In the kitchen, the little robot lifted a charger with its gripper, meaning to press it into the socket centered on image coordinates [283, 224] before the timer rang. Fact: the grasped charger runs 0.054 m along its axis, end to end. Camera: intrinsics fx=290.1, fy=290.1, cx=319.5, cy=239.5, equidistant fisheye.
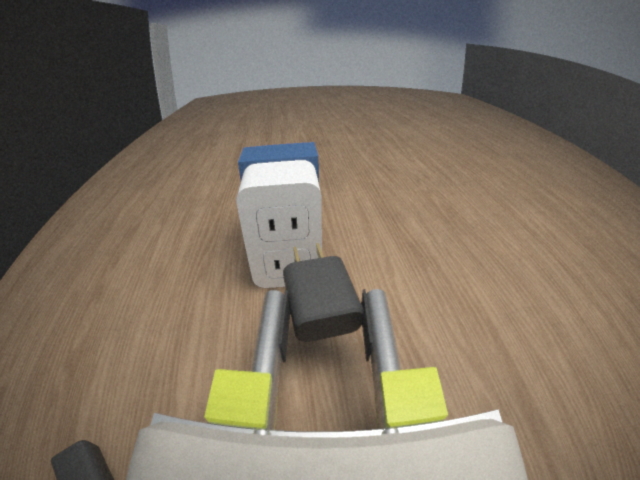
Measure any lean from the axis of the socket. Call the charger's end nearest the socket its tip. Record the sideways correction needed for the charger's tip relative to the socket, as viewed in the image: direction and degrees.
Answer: Right, 7°
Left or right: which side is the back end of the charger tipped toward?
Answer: Right
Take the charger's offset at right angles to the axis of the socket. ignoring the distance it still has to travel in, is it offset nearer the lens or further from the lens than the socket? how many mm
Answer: further from the lens, 10.2 mm
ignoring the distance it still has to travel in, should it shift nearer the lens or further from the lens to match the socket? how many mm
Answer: nearer the lens, 10.2 mm
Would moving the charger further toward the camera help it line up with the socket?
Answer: Yes
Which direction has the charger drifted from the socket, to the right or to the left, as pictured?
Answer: It has drifted to the right.
